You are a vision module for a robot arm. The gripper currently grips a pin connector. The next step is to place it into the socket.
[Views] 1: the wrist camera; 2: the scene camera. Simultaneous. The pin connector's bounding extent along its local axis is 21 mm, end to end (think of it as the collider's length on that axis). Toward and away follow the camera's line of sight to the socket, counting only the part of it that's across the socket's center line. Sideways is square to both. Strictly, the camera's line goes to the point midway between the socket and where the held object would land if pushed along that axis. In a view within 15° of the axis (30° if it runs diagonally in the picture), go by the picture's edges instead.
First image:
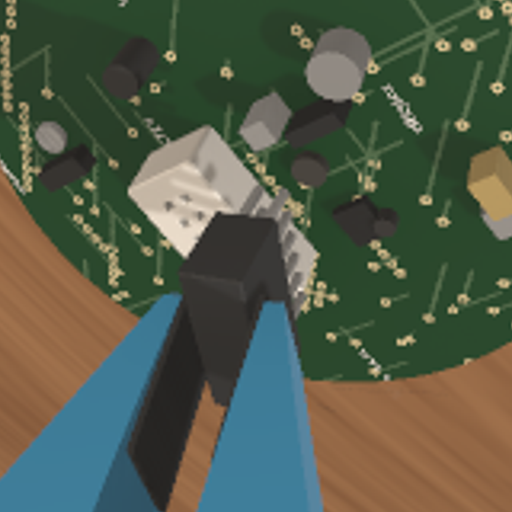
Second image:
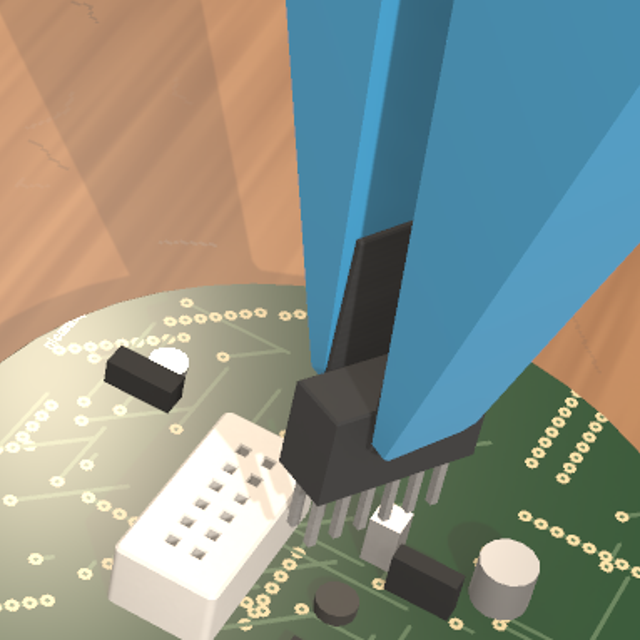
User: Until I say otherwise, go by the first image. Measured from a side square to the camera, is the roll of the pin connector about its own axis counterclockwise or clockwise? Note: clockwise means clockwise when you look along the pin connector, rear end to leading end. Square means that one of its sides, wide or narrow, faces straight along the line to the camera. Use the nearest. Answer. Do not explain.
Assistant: Counterclockwise

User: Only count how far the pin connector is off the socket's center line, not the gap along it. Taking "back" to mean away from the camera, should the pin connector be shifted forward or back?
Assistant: back

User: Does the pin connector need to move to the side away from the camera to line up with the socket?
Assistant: Yes

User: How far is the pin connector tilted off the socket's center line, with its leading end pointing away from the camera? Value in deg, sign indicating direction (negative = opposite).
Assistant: 1

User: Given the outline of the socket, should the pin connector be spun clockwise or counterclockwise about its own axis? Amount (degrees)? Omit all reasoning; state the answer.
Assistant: Counterclockwise, 30°

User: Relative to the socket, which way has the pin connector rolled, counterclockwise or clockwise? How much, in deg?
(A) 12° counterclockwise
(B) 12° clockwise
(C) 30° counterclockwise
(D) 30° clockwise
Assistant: D

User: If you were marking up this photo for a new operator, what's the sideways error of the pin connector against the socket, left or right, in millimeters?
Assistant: Right, 8.5 mm

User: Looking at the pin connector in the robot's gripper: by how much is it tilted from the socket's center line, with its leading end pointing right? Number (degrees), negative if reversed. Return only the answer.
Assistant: 5

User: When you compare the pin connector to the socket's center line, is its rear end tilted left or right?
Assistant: Left

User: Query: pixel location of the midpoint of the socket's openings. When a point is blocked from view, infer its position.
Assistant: (214, 245)

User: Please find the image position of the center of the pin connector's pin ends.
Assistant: (281, 243)

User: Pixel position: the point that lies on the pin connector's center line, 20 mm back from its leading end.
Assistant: (228, 343)

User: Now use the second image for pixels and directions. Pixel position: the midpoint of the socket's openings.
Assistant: (221, 500)

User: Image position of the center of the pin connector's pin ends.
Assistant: (362, 512)

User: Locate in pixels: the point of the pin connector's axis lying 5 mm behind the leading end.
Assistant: (371, 481)

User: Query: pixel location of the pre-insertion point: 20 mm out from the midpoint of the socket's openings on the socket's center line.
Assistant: (245, 384)

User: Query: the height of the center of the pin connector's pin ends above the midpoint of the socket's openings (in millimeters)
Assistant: 8.5 mm

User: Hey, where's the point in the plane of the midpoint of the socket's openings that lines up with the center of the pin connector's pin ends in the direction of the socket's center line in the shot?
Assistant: (350, 559)

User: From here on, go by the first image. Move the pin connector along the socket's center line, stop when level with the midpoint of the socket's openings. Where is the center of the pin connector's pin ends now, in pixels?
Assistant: (297, 203)

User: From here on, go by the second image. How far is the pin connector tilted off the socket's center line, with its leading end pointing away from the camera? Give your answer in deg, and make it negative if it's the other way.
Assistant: -5

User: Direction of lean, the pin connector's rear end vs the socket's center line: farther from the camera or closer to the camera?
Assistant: Farther
